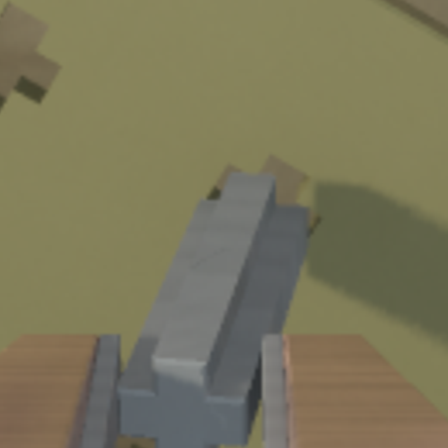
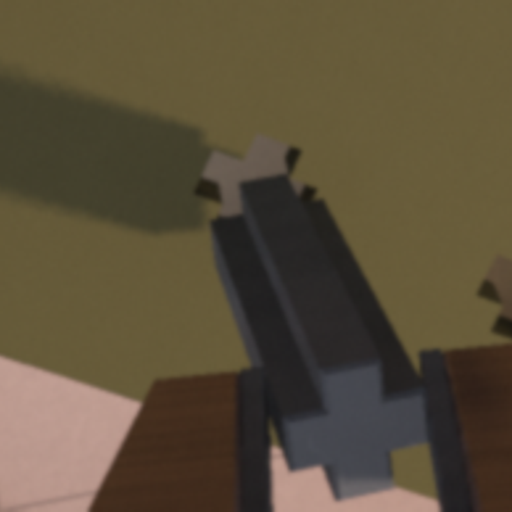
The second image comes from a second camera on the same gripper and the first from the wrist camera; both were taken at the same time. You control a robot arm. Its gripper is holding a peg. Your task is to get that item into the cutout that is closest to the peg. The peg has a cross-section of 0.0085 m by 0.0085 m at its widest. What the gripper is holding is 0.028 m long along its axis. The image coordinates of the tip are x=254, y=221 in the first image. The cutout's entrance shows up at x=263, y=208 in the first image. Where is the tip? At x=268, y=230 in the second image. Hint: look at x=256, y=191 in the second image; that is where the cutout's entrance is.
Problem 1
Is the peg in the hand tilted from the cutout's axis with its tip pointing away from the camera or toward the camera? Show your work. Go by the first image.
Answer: Tip at x=254, y=221
20 mm back along its center line: x=204, y=354
If it were straight, that would be at x=230, y=339
The difference has a component of 20.8 px away from the camera
At about 13.26 px/mm, that's 20.8 / 13.26 = 1.6 mm
Its back end leans asin(1.6 / 20) = 5° that way, so its tip points toward the camera
Final answer: toward
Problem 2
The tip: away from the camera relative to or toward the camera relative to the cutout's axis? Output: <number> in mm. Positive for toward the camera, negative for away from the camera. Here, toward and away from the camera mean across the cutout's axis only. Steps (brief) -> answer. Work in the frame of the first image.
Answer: The first image: tip at x=254, y=221, cutout at x=263, y=208
The second image: tip at x=268, y=230, cutout at x=256, y=191
Let g be the gap along the axis, d the offset away from the first image's camera, and s the offset to the right in the first image
s ≈ -0.5 mm
In the first image it looks 1.1 mm out along the axis: 0.4 g + 0.92 d = 1.1
In the second image it looks 2.9 mm out along the axis: 0.47 g - 0.85 d - 0.23 s = 2.9
Solving: g = 4.5 mm, d = -0.8 mm
Final answer: 0.8
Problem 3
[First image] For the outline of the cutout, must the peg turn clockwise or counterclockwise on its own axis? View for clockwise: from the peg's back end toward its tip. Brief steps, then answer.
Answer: Across its tip, its midline runs from x=201, y=217 to x=308, y=225
Matched to the cutout, that would run from x=207, y=193 to x=301, y=249
So it's rolled about 30° counterclockwise
Final answer: clockwise
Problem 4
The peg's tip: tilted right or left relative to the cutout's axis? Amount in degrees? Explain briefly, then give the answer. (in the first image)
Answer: Tip at x=254, y=221
20 mm back along its center line: x=204, y=354
If it were straight, that would be at x=230, y=339
The difference has a component of 22.3 px left
At about 14.63 px/mm, that's 22.3 / 14.63 = 1.5 mm
Its back end leans asin(1.5 / 20) = 4° that way, so its tip points right
Final answer: right, 4°
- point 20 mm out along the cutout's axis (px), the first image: x=241, y=321
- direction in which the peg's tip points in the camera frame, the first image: [0.18, -0.31, 0.94]
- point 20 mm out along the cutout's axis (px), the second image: x=286, y=336
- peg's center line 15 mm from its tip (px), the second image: x=311, y=326
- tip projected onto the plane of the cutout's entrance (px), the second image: x=262, y=200
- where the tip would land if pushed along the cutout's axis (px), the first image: x=259, y=198
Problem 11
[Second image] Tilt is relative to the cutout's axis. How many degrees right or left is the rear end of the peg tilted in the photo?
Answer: 5° right.
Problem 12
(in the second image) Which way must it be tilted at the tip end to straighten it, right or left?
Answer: right
